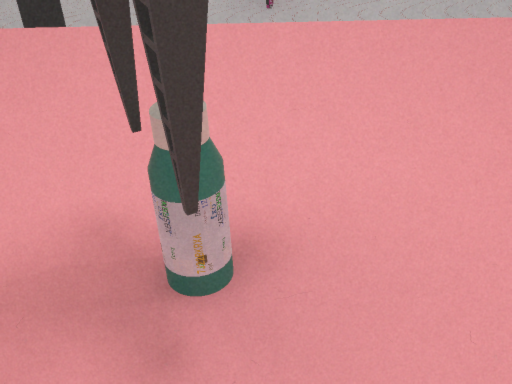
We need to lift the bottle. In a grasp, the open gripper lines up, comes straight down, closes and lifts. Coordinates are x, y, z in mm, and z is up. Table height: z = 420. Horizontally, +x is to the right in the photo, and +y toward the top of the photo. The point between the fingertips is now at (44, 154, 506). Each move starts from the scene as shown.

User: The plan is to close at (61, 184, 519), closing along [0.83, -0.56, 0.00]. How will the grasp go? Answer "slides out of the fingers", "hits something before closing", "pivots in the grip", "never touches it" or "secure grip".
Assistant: slides out of the fingers

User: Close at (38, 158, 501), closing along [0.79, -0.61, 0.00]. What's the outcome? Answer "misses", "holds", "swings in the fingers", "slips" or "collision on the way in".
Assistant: misses

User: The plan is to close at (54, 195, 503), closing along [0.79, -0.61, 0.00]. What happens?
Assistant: A finger catches its edge, and pushes it aside.

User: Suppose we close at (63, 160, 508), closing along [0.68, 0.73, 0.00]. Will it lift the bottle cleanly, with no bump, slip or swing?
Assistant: No.

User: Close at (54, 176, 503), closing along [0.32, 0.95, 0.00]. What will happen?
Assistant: It's held firmly, and lifts cleanly.

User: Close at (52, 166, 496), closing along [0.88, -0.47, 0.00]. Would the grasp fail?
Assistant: No

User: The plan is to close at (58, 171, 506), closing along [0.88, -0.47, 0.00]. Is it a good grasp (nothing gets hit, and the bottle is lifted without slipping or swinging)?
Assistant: Yes.

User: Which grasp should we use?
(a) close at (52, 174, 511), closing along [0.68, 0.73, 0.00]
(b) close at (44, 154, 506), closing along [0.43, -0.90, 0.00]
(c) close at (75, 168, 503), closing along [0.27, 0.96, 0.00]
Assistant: (a)

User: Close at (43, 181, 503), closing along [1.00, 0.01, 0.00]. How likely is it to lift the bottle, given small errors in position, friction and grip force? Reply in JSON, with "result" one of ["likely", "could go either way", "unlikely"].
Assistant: {"result": "could go either way"}
